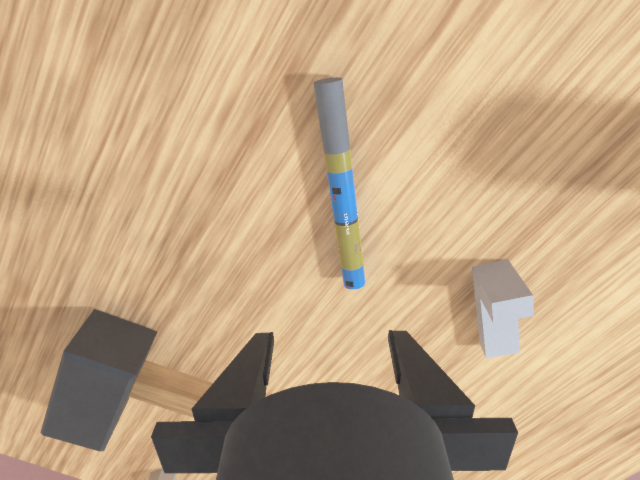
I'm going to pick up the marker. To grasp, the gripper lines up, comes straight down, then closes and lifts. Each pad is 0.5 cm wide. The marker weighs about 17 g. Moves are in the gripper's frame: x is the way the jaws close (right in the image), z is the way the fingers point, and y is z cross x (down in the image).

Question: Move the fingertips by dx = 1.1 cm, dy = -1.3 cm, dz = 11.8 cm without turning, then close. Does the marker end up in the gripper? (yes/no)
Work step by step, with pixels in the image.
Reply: Open fingertips: [308, 191] and [381, 189]
Their height above the table: 0.7 cm
Way in: clear.
The fingers overlap it by 0.9 cm from their tips.
Width at the pads: 1.6 cm
Once gripped, the pads press on it about 5° from head-on.
Weight: about 17 g
Center of mass: [342, 194], 0.2 cm horizontally from the middle of where it's gripped
The pads can hold that.
Answer: yes

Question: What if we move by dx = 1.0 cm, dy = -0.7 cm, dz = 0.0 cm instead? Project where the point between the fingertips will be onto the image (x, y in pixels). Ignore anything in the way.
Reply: [356, 321]

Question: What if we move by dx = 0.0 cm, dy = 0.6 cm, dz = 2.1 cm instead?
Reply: [330, 313]
